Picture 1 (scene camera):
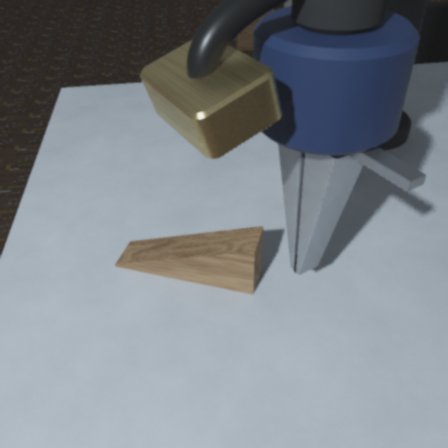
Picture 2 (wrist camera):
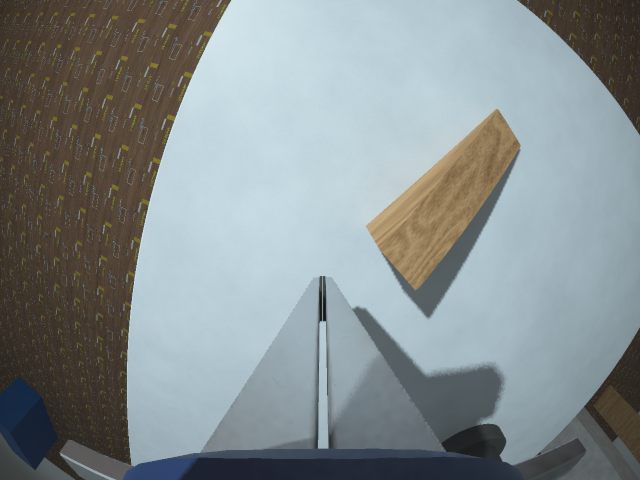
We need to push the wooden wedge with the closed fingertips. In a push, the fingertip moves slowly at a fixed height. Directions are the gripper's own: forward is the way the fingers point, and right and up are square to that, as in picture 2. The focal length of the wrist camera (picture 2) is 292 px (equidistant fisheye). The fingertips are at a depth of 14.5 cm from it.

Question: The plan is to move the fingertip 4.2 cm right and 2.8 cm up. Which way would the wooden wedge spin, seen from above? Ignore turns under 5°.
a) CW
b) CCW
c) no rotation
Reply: c

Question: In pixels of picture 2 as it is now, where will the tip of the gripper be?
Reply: [410, 236]

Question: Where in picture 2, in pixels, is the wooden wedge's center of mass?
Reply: [439, 203]
